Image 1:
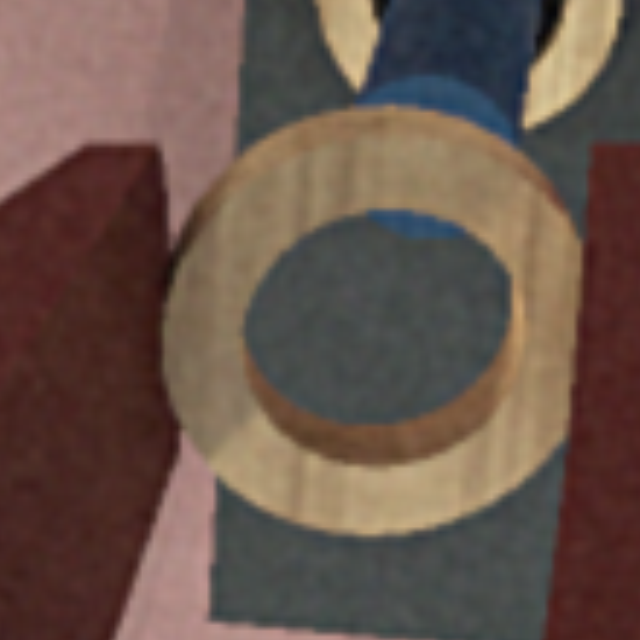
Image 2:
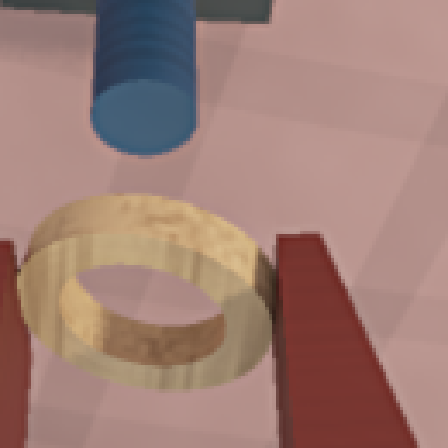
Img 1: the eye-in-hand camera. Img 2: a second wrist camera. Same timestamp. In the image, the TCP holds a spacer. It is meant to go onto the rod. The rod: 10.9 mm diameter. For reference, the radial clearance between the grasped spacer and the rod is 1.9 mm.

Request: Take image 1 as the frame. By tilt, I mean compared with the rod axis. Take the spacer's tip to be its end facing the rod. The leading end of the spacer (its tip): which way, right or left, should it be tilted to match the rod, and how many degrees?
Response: Right, 10°
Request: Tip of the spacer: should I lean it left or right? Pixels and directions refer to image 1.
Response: Right.
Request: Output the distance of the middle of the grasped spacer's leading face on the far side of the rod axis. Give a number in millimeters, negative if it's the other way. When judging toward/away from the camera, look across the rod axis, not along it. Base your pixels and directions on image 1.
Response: 0.5
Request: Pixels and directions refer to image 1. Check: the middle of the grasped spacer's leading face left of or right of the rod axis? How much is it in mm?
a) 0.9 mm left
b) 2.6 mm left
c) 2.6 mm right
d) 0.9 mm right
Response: a
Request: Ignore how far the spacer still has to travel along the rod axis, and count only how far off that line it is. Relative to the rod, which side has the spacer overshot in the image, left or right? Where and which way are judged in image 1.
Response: Left
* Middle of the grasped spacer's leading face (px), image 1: x=377, y=302
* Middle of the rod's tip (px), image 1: x=429, y=158
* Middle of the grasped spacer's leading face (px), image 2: x=152, y=276
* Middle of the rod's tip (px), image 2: x=144, y=119
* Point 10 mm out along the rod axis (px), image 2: x=143, y=191
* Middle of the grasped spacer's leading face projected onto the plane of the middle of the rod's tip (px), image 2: x=153, y=117
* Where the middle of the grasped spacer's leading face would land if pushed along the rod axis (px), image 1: x=413, y=162
